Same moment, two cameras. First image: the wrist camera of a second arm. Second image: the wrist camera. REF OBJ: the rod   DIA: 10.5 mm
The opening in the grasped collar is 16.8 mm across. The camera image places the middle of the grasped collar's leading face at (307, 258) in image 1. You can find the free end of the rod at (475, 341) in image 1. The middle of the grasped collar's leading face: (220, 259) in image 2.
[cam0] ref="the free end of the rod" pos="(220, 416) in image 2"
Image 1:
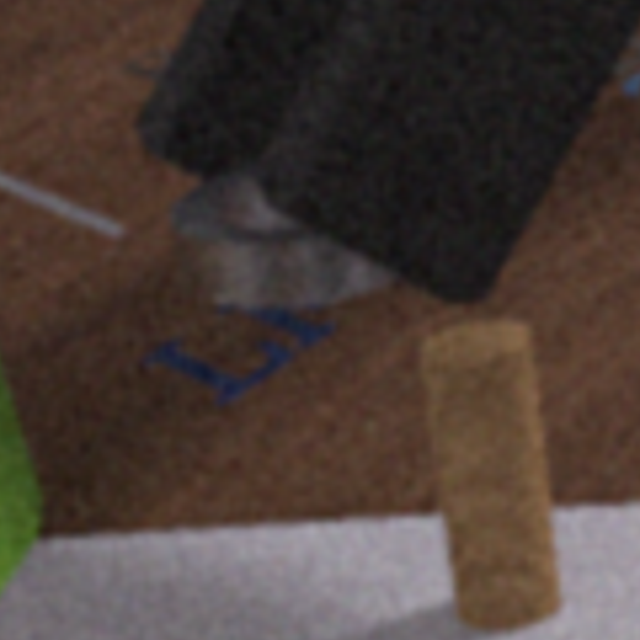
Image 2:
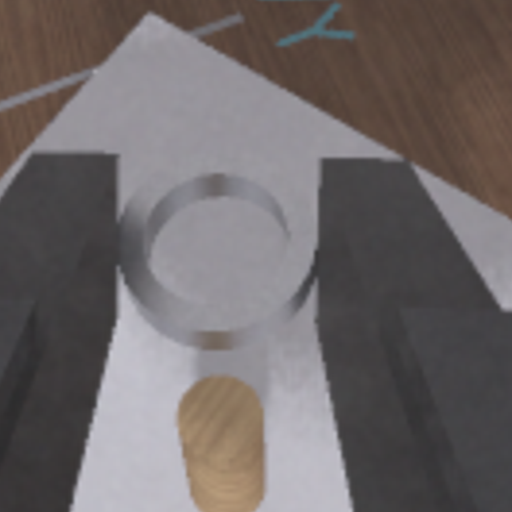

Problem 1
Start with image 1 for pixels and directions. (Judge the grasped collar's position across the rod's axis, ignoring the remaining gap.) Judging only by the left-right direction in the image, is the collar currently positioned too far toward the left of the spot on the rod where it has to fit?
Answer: Yes
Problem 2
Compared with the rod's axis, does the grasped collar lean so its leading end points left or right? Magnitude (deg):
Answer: 1° left
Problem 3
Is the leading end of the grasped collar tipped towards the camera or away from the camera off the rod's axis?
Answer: away
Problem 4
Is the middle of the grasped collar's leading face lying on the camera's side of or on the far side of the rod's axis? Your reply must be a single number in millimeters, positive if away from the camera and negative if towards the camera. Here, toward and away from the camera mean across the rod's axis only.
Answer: -5
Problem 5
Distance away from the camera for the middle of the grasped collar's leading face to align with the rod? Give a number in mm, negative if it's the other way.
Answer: 5
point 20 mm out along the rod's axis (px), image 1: (451, 134)
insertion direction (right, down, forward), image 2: [0.04, 0.54, 0.84]
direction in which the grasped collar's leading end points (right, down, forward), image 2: [0.10, 0.55, 0.83]
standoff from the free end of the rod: 12 mm
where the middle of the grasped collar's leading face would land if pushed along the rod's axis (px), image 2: (223, 299)
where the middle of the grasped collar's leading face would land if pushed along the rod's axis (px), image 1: (325, 383)
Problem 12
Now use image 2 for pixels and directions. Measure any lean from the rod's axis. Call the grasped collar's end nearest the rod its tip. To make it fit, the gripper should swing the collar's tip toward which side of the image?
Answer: Left
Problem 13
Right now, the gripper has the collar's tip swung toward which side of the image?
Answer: Right
